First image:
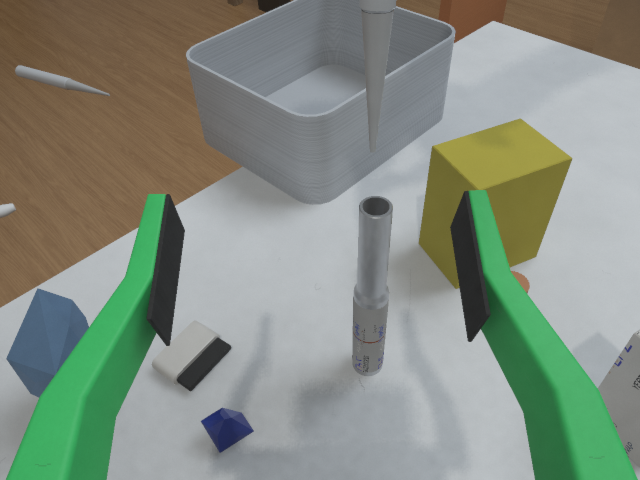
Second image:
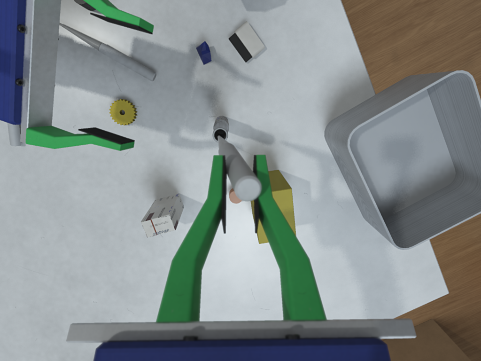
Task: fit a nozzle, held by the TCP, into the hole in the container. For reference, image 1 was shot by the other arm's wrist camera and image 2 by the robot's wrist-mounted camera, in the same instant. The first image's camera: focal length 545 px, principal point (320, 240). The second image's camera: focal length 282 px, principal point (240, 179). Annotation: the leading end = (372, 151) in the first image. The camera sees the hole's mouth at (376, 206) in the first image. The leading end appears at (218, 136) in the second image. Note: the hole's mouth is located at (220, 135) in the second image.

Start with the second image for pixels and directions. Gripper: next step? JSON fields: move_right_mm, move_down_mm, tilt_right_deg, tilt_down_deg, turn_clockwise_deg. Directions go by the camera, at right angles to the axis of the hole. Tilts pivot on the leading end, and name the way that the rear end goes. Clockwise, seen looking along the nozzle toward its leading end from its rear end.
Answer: {"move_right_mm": 0.5, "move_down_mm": 2.8, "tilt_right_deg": -7, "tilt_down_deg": -2, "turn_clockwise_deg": 0}
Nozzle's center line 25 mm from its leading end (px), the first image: (374, 88)
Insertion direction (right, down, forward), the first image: [0.03, 0.70, 0.71]
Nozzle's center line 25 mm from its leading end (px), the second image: (222, 143)
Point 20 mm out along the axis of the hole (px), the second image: (219, 138)
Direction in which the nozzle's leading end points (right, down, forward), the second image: [-0.18, -0.32, 0.93]
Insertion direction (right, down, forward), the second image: [-0.05, -0.29, 0.96]
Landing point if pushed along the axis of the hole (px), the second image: (219, 132)
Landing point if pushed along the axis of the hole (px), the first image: (370, 208)
